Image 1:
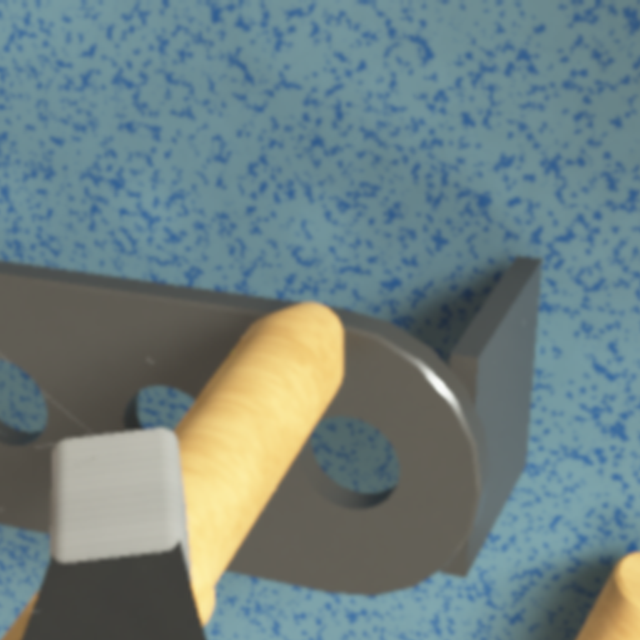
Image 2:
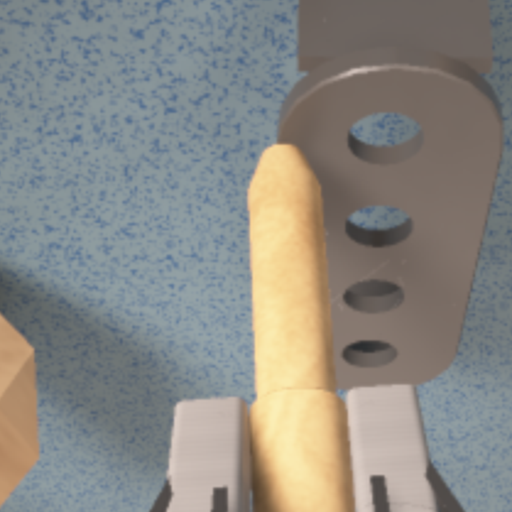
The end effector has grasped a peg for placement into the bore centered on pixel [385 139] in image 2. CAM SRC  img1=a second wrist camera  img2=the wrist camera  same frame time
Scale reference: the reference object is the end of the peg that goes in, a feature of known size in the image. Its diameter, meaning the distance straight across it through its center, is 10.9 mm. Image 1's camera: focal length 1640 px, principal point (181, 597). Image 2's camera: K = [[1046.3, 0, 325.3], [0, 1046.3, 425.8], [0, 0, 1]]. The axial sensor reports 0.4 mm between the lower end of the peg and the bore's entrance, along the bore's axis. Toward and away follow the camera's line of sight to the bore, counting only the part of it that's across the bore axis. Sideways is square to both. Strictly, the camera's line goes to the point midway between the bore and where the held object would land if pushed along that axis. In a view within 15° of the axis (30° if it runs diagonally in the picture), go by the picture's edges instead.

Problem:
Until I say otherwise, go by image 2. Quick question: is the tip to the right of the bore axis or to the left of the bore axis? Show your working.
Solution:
Tip at (282, 158), bore at (385, 139)
Gap along the axis ≈ 0.4 mm
Pushed straight in, it lands at (282, 156)
Its miss has a component of 102.7 px to the left
Scale that way ≈ 6.6 px/mm
Offset = 102.7 / 6.6 = 15.6 mm
Answer: left
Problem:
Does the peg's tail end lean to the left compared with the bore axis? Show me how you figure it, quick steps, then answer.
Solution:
Tip at (282, 158)
50 mm back along its center line: (300, 453)
If it were straight, that would be at (273, 457)
The difference has a component of 27.3 px to the right
At about 7.58 px/mm, that's 27.3 / 7.58 = 3.6 mm
Its tail end leans asin(3.6 / 50) = 4° that way, so its tip points to the left
Answer: no
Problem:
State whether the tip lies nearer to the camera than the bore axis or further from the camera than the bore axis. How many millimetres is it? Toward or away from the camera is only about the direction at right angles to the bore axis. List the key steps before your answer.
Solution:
Image 2: tip at (282, 158), bore at (385, 139)
Image 1: tip at (312, 330), bore at (348, 463)
Let g be the gap along the axis, d the offset away from image 2's camera, and s the offset to the right in image 2
s ≈ -15.6 mm
In image 2 it looks 2.2 mm out along the axis: 0.76 g + 0.65 d + 0.04 s = 2.2
In image 1 it looks -11.1 mm across the axis (right is positive): -0.87 d + 0.5 s = -11.1
Solving: g = 0.5 mm, d = 3.8 mm
Answer: 3.8 mm further
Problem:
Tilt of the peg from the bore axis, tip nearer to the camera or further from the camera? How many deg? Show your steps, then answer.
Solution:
Tip at (282, 158)
50 mm back along its center line: (300, 453)
If it were straight, that would be at (273, 457)
The difference has a component of 3.1 px nearer to the camera
At about 3.11 px/mm, that's 3.1 / 3.11 = 1.0 mm
Its tail end leans asin(1.0 / 50) = 1° that way, so its tip points further from the camera
Answer: 1° further
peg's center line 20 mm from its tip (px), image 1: (243, 431)
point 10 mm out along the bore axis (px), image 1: (316, 509)
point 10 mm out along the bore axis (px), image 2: (386, 193)
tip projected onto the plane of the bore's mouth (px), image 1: (314, 328)
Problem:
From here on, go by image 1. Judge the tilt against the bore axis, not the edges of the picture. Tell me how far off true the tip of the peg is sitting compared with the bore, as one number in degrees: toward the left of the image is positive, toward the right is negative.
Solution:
3°
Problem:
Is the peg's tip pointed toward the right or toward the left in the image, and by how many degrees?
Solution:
Toward the left, 3°
